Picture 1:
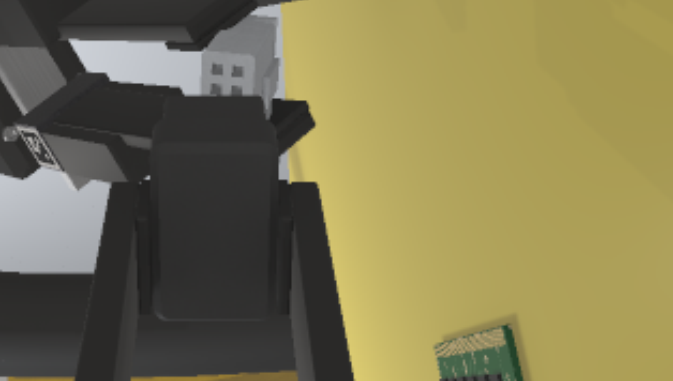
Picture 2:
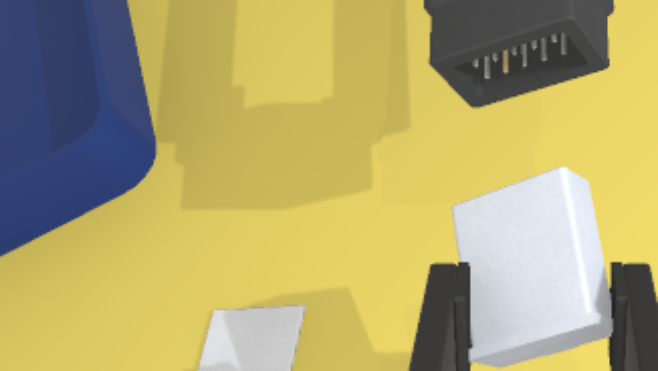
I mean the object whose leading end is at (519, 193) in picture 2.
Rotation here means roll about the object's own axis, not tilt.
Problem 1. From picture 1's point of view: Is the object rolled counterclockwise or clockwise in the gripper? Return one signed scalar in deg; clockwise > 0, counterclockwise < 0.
28
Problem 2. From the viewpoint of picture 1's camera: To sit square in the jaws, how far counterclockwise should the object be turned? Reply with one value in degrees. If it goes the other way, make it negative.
28
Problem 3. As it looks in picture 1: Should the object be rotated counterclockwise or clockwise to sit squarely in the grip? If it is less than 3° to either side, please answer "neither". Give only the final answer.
Counterclockwise
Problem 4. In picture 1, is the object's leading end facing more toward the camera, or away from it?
Toward
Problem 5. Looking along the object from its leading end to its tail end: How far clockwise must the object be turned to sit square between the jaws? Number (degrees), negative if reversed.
-28
